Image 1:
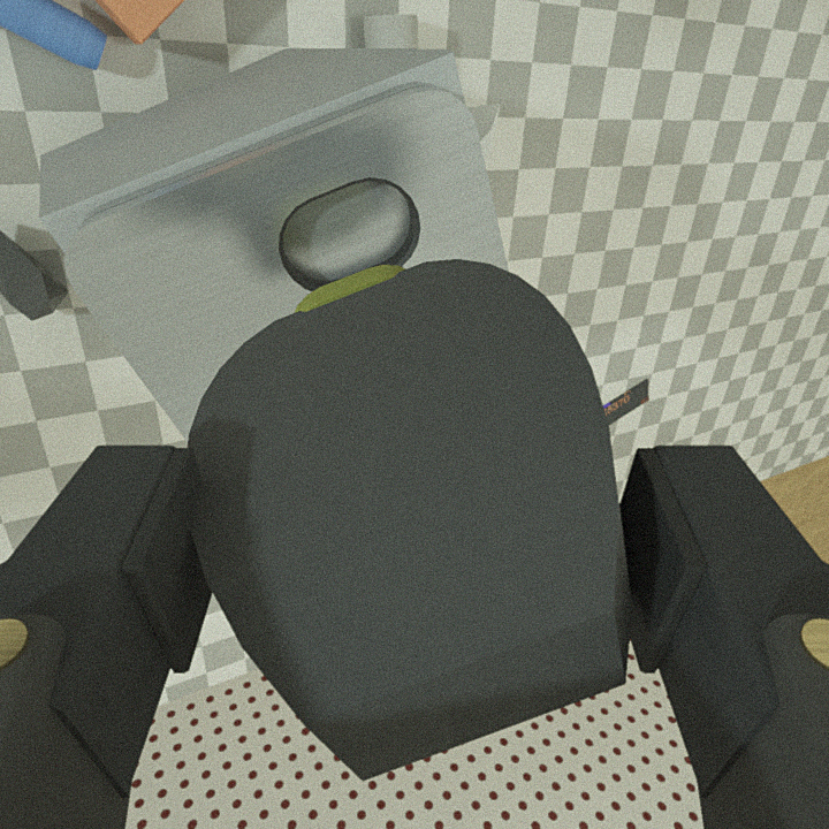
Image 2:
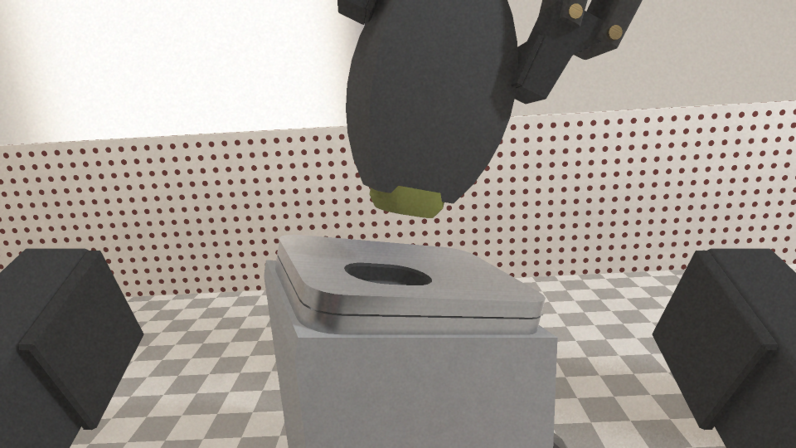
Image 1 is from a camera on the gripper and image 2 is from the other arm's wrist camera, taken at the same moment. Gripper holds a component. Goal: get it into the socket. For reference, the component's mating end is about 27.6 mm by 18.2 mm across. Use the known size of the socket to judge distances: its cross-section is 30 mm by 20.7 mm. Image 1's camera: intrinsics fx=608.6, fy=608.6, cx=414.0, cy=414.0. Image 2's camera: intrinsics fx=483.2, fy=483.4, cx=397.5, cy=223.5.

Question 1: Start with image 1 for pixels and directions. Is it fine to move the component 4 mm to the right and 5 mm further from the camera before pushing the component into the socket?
Not yet. That move goes the wrong way. Tilt the component's back end 2° to the right, pivoting on its leading end. Move the component 4 mm to the right and 5 mm nearer to the camera. Then push it straight in.
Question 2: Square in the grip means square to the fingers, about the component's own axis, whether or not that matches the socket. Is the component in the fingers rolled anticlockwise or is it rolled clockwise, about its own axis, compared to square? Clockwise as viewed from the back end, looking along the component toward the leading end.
Anticlockwise
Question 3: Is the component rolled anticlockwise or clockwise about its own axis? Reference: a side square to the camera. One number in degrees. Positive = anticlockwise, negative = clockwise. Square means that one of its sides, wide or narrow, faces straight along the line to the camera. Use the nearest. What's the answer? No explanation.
6
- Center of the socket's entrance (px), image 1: (350, 239)
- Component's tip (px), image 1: (358, 308)
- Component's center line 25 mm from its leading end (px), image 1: (379, 378)
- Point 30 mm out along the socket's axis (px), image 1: (376, 296)
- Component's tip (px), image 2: (404, 211)
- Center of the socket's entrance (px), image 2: (388, 273)
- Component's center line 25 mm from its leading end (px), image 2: (419, 142)
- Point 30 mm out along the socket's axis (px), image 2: (404, 190)
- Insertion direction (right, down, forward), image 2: [-0.18, 0.97, 0.18]
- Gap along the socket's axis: 22 mm
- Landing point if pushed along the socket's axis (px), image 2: (393, 269)
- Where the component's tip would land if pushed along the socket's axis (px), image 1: (342, 267)
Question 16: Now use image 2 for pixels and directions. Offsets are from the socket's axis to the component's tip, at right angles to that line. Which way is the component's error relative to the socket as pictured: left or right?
Right
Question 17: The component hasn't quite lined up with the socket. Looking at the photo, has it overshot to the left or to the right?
It has overshot to the right.
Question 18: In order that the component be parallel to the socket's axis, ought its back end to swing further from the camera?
No
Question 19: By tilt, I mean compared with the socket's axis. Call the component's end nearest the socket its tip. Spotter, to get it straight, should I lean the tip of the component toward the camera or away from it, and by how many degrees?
Away from the camera, 2°
